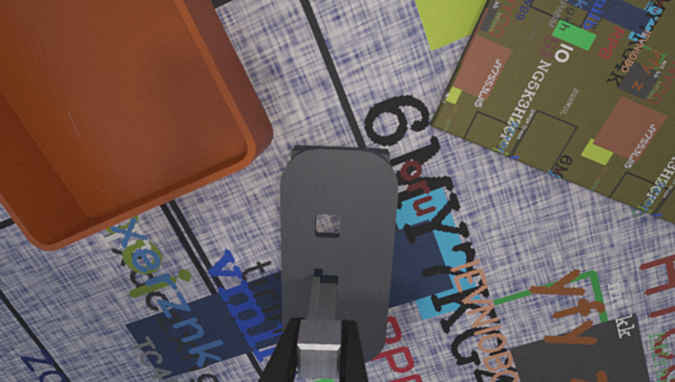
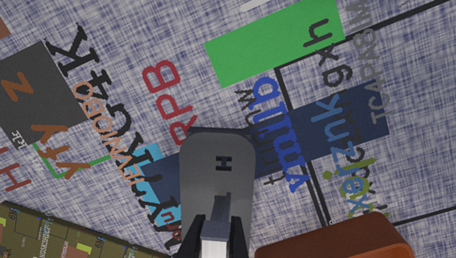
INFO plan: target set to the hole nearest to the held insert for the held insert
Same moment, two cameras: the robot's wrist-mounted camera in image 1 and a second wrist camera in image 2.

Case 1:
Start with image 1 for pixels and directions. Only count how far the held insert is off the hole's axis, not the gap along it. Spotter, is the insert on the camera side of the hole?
No
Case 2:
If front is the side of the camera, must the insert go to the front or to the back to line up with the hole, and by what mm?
To the front, 1.8 mm.
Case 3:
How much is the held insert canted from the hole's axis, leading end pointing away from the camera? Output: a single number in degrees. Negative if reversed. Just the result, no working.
0
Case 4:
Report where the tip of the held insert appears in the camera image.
(324,286)
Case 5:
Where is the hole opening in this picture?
(326,279)
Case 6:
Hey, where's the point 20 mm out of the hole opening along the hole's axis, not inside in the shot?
(321,310)
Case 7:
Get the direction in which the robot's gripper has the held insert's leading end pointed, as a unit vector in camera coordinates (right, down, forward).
[0.01, -0.32, 0.95]
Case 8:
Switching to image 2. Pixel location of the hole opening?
(222,198)
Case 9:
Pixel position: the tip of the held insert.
(223,197)
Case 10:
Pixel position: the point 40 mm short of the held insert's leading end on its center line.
(214,249)
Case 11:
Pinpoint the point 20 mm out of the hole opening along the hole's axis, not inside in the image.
(220,220)
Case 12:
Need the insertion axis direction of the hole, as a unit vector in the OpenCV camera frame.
[0.05, -0.32, 0.95]
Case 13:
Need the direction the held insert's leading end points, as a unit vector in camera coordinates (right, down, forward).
[0.08, -0.31, 0.95]
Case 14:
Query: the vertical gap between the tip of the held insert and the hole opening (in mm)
1.9 mm
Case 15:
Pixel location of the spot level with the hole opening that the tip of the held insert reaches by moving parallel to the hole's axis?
(223,196)
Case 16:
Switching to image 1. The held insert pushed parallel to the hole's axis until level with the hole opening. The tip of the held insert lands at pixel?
(324,283)
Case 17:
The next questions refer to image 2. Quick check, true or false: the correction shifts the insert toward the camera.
False
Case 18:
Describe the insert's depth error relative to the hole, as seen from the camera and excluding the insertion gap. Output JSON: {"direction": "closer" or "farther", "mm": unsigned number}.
{"direction": "closer", "mm": 1.8}
